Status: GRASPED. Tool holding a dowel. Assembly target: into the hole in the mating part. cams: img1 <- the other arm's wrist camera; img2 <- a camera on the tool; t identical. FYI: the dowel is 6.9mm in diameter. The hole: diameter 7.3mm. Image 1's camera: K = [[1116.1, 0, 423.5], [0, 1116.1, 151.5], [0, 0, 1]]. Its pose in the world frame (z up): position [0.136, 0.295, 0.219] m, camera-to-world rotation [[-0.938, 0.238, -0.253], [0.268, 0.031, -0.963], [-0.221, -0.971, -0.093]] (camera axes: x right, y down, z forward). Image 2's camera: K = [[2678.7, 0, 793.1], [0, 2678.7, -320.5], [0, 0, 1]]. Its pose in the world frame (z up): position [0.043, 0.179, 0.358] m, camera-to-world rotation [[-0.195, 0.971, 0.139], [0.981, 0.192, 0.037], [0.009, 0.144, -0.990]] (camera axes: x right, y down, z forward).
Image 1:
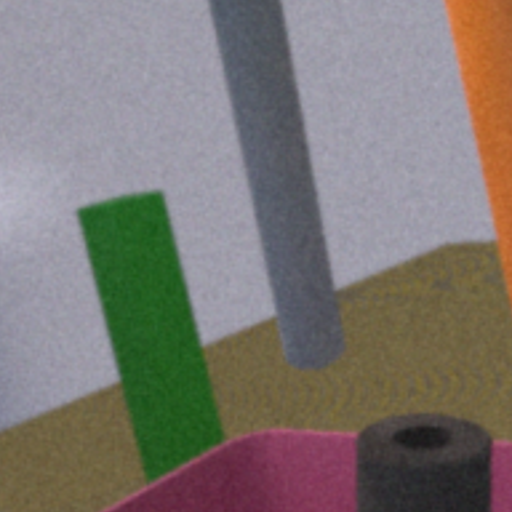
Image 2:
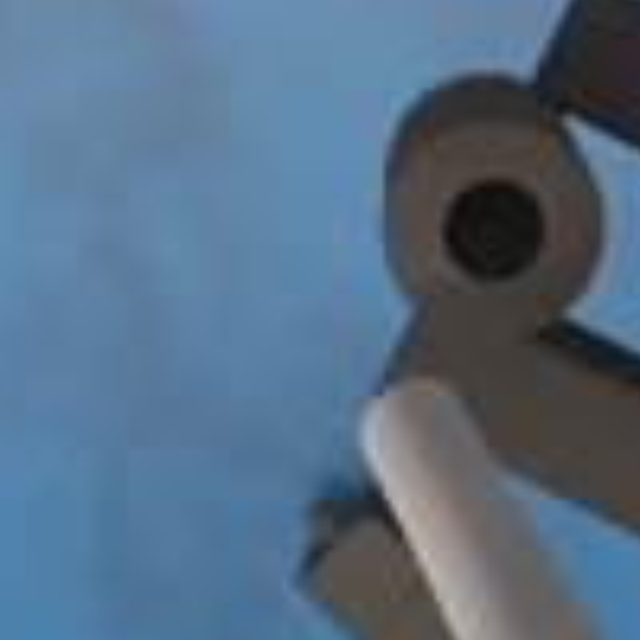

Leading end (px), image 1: (315, 352)
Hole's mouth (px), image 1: (424, 437)
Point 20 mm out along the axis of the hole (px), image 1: (424, 267)
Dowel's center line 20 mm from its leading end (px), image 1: (285, 202)
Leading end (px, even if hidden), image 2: (411, 423)
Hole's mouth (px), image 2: (494, 230)
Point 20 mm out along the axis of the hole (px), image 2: (505, 283)
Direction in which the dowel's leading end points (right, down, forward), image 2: [-0.38, -0.22, 0.90]
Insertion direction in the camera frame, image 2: [-0.14, 0.04, 0.99]
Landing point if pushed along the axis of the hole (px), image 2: (410, 389)
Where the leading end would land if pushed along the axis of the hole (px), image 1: (316, 436)
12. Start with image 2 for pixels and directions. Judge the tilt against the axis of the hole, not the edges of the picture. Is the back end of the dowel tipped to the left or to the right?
right
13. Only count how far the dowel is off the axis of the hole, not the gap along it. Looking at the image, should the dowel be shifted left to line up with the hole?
No
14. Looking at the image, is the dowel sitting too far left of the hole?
Yes
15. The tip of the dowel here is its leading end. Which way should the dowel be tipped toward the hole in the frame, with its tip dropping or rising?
dropping
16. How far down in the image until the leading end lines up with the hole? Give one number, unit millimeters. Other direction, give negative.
-11
